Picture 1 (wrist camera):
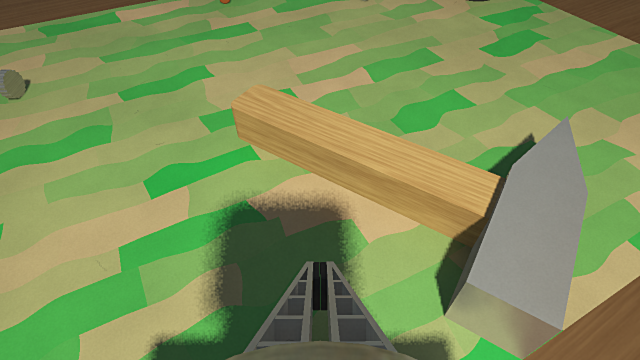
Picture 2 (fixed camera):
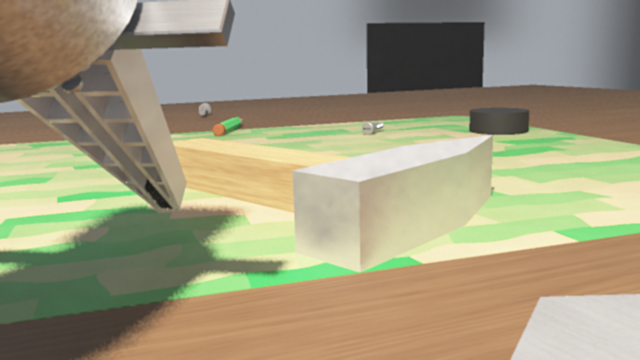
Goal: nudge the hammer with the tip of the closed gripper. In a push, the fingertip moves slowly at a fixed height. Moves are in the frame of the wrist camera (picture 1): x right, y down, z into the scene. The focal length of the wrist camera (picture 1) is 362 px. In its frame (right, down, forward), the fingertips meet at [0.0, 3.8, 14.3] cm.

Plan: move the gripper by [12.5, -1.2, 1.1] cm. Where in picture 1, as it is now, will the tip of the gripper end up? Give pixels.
[615, 240]

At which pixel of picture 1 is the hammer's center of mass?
[508, 222]

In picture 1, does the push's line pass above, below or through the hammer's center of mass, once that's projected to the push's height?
Below it

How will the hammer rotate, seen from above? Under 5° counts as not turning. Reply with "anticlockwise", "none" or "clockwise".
anticlockwise
